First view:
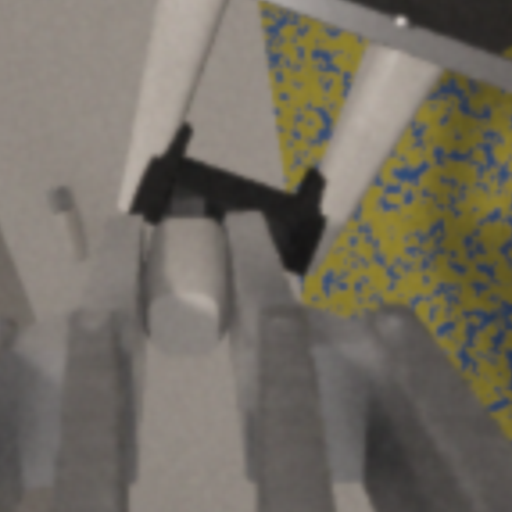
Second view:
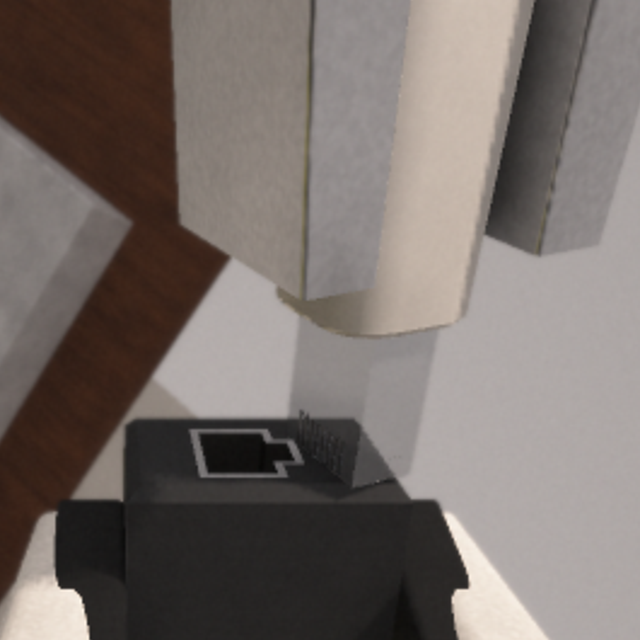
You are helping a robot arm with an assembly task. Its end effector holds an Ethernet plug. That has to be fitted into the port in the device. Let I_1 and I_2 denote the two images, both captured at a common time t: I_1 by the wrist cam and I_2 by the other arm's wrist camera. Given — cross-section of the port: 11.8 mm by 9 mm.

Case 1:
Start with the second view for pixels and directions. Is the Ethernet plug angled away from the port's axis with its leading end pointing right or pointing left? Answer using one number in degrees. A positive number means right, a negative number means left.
-1

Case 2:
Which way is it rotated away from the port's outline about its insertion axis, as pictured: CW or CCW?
CCW

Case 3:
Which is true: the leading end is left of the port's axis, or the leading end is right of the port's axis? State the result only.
right

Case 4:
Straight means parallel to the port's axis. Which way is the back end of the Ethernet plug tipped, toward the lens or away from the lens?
Toward the lens

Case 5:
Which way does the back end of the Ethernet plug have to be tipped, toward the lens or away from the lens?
Away from the lens

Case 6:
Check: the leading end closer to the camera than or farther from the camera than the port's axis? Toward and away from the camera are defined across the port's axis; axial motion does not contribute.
closer

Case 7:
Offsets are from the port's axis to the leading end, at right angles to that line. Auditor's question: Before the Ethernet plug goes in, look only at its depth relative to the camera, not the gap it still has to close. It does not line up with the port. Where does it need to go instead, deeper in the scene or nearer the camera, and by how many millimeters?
Deeper in the scene, 1 mm
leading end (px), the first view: (190, 224)
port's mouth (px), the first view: (231, 251)
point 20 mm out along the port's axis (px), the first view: (228, 302)
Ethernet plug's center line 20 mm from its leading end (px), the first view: (187, 263)
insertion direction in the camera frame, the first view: [0.11, -0.49, 0.87]
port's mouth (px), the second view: (236, 452)
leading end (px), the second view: (345, 456)
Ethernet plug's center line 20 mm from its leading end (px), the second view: (377, 250)
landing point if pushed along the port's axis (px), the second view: (344, 464)
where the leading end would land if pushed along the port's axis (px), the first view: (190, 222)
